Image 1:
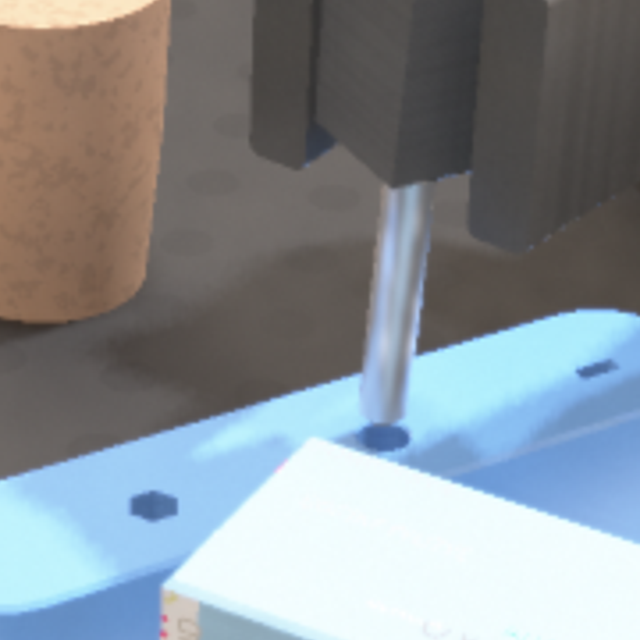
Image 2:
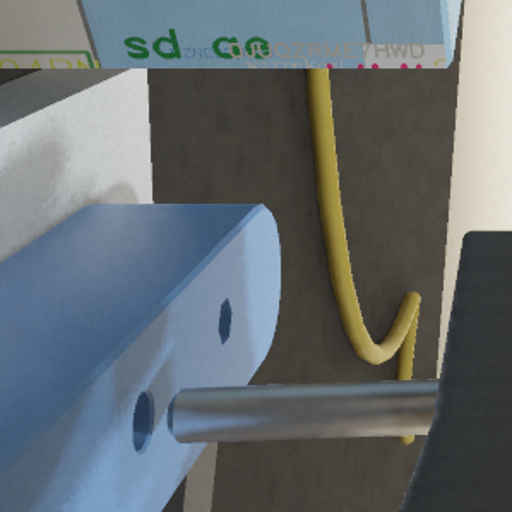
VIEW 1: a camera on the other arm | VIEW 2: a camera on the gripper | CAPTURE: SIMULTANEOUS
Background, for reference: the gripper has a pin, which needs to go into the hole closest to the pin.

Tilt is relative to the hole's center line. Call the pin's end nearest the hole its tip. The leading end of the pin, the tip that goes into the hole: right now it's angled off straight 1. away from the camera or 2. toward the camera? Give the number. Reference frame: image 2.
1
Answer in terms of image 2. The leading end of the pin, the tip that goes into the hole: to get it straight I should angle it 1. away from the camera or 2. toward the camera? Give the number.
2
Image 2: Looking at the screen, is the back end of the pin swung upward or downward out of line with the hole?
upward
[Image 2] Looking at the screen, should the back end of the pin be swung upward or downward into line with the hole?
downward
